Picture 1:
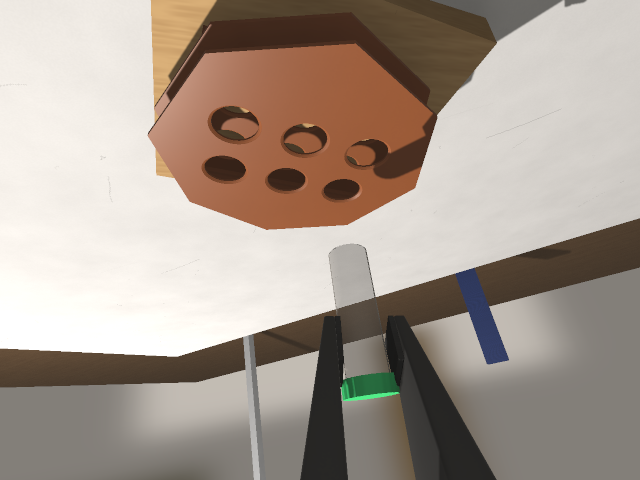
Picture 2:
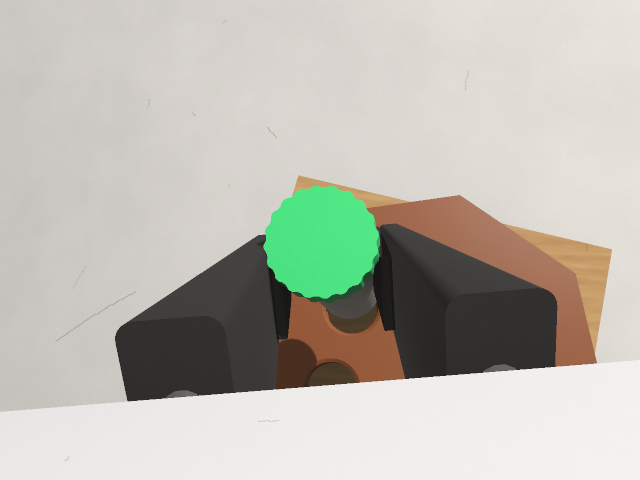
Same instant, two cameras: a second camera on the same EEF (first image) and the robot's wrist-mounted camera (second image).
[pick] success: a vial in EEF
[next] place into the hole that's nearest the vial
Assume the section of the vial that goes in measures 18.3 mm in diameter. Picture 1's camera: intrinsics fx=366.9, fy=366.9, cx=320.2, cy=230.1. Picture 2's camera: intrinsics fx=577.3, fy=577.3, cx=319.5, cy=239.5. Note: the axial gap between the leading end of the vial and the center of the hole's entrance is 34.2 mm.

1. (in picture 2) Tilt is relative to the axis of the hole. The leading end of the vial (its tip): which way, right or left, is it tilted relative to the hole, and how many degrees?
Right, 4°

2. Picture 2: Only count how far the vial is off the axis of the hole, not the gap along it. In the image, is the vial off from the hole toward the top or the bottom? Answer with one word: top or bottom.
top

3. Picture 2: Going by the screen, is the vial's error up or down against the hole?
The error is up on the screen.

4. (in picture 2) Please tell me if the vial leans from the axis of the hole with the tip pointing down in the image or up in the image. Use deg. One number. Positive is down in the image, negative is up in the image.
0

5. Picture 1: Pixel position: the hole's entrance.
[341, 191]

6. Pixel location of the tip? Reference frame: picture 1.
[347, 251]

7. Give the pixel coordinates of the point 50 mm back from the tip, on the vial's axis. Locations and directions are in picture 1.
[365, 360]

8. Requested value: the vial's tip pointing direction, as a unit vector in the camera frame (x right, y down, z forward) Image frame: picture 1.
[-0.12, -0.87, 0.48]

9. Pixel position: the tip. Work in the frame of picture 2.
[349, 288]

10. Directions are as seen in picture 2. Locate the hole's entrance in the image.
[351, 306]

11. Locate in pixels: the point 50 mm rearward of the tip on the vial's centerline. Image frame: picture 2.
[329, 255]

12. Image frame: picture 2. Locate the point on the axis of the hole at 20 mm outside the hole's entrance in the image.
[350, 299]

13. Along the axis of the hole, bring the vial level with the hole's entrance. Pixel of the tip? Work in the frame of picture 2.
[351, 303]

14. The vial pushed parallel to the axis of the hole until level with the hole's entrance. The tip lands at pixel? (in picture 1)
[341, 192]
